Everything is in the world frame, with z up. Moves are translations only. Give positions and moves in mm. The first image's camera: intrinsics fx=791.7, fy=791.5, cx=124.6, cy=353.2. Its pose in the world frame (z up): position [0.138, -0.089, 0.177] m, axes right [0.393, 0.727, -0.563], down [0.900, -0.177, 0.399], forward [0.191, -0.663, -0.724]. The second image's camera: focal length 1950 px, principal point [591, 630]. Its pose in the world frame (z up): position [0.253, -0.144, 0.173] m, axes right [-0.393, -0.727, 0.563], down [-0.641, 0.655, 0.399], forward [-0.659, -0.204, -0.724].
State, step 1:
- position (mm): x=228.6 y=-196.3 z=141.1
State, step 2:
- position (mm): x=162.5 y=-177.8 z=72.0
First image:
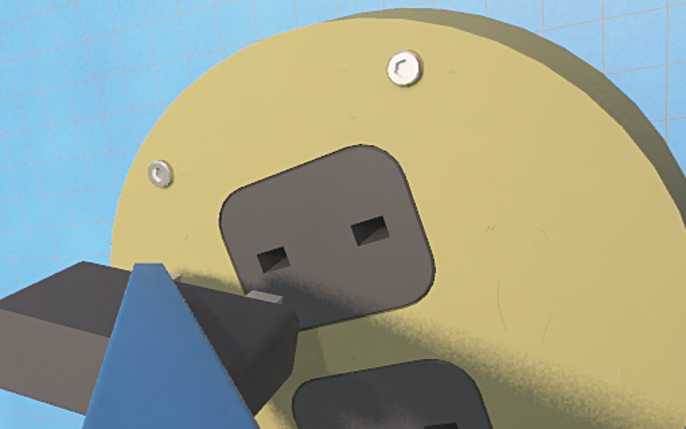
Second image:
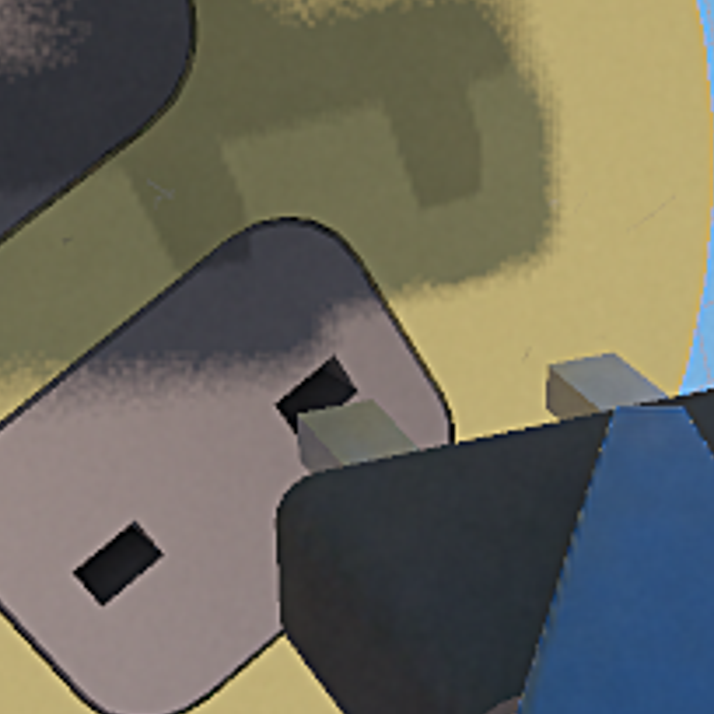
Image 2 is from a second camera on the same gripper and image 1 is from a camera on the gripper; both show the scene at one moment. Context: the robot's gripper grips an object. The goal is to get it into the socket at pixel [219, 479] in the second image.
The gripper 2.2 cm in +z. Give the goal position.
x=162.5 y=-177.8 z=94.0

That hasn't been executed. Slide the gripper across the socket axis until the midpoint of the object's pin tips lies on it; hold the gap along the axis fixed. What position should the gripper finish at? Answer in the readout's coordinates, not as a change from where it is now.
x=162.4 y=-160.2 z=72.0
